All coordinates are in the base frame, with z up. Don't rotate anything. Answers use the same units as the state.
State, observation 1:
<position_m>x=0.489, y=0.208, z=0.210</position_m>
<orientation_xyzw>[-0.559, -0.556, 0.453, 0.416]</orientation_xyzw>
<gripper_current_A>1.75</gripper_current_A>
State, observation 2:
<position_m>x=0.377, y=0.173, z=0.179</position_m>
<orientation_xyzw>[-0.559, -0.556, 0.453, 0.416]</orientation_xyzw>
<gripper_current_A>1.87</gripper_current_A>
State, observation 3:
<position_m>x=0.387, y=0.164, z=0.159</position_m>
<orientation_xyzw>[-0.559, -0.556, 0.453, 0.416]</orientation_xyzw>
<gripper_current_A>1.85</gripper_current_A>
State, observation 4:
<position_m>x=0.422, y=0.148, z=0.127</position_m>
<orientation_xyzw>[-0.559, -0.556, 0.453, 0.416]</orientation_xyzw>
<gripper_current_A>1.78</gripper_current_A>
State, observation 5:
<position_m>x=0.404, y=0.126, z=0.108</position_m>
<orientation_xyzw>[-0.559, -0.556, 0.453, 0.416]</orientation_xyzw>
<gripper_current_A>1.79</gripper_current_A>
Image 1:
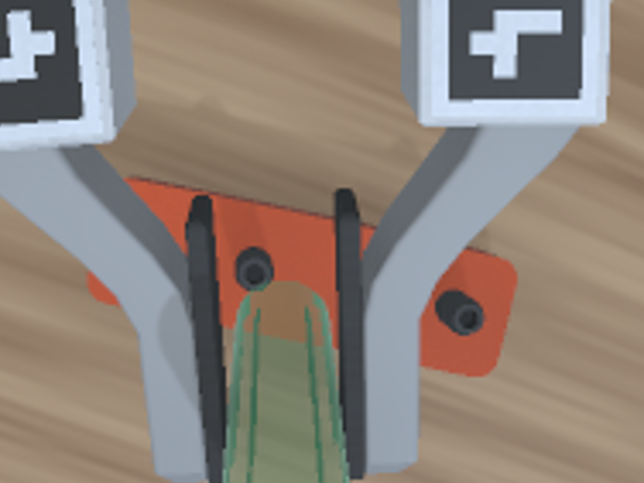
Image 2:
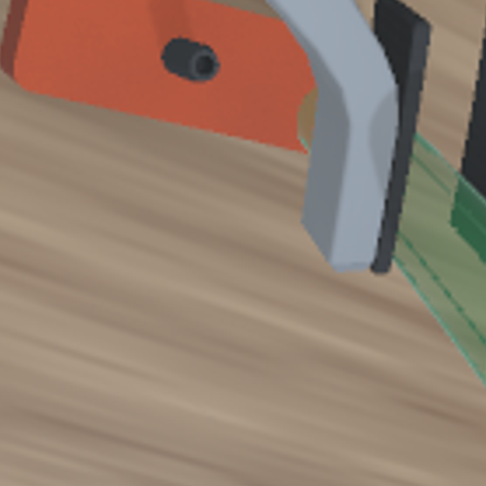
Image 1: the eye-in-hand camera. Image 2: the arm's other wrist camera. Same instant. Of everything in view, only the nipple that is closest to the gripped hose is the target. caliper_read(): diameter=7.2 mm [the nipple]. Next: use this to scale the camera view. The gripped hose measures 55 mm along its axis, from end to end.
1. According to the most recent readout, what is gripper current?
1.79 A
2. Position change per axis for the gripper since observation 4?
x=-0.018, y=-0.022, z=-0.019
